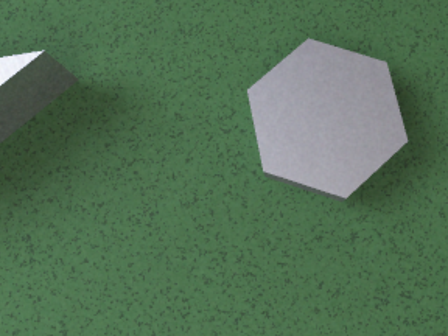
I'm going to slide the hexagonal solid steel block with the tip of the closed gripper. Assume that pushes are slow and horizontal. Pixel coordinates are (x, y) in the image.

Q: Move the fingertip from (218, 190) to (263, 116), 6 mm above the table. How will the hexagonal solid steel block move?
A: It slides, and turns clockwise by about 20° (seen from above).
